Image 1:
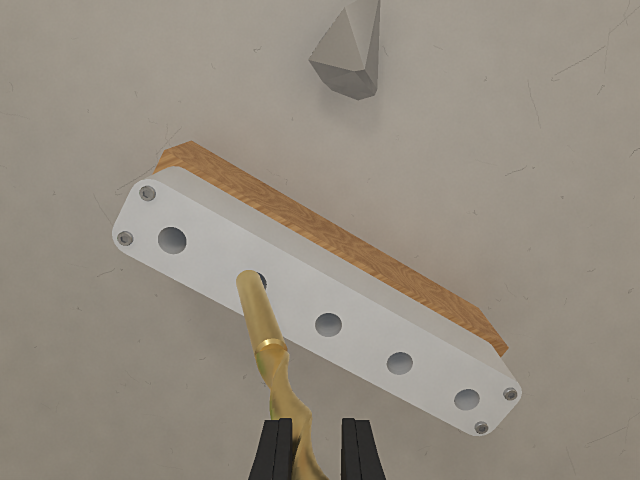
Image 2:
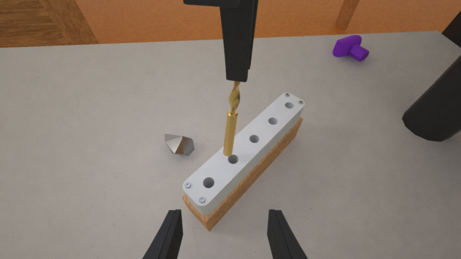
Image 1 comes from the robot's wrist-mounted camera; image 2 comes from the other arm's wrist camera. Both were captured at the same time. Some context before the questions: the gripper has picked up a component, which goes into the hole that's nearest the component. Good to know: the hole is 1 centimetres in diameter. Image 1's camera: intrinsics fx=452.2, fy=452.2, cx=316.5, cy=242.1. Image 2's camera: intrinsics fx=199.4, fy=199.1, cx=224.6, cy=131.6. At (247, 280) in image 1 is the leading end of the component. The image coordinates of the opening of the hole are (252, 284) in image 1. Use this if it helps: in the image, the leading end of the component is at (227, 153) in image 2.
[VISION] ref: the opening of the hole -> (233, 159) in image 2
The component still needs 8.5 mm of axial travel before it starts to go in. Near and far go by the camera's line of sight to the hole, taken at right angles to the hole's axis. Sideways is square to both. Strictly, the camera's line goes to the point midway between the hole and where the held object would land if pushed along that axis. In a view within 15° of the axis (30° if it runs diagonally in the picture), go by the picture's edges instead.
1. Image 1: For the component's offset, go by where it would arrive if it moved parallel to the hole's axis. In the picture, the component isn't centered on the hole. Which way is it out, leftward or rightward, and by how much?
Leftward, 2.0 mm
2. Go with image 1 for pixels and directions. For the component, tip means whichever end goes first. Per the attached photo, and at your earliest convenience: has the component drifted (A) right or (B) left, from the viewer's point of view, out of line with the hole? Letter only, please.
B
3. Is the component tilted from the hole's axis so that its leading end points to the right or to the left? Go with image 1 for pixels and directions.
Left
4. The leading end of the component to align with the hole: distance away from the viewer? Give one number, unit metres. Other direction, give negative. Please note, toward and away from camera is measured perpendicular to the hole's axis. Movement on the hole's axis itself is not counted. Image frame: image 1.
0.0047
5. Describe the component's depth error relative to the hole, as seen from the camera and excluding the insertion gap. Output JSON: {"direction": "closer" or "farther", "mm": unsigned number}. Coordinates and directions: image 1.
{"direction": "closer", "mm": 4.7}
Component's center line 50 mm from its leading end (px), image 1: (275, 367)
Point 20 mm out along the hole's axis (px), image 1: (244, 309)
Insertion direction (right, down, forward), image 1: [0.00, -0.31, 0.95]
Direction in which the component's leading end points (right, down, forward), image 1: [-0.27, -0.34, 0.90]
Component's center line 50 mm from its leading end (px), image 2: (233, 106)
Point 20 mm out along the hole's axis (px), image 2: (233, 147)
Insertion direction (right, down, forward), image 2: [0.02, 0.60, 0.80]
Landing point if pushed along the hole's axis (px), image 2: (227, 158)
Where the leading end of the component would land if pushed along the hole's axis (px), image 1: (251, 270)
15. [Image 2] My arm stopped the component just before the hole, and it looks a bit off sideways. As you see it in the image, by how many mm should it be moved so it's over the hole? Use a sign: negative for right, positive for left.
-5.1 mm
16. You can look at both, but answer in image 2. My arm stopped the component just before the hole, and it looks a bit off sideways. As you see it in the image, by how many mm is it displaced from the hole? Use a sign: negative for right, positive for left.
+5.1 mm
